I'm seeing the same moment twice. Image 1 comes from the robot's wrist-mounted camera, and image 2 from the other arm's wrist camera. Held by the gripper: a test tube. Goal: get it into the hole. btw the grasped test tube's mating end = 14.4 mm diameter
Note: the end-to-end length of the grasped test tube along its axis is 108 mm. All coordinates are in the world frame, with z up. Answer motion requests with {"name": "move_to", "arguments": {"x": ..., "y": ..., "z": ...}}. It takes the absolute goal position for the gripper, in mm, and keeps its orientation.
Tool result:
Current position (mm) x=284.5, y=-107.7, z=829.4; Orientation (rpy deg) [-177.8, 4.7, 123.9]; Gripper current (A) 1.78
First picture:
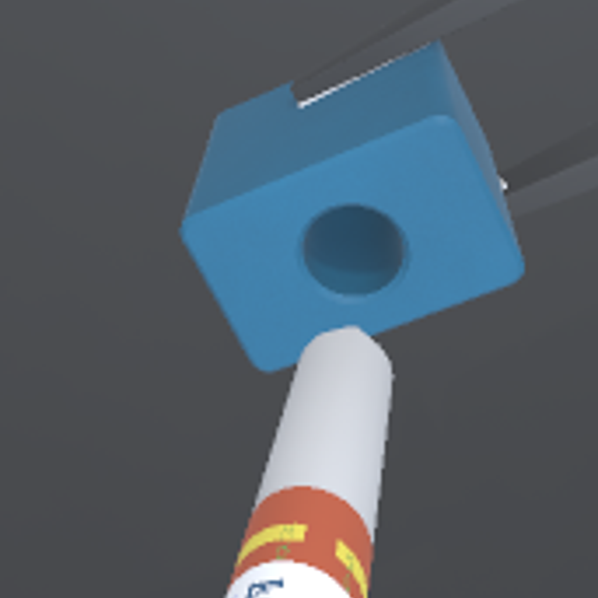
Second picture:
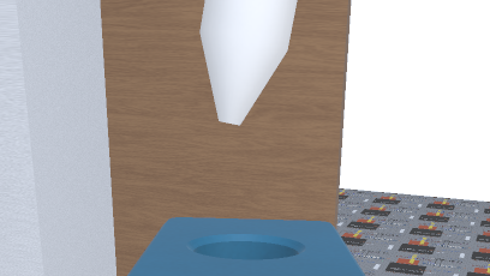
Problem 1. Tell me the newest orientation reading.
[-177.8, 4.7, 123.9]
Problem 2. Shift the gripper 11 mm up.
{"name": "move_to", "arguments": {"x": 284.5, "y": -107.7, "z": 840.4}}
